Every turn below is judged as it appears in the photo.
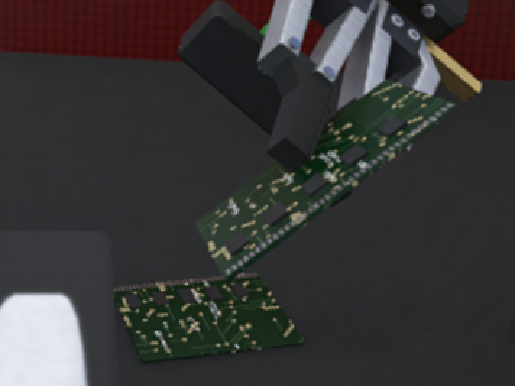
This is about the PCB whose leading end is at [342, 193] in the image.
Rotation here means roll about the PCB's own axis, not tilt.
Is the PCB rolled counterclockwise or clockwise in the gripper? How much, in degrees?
Clockwise, 13°
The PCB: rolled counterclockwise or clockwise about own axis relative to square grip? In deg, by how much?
Clockwise, 13°
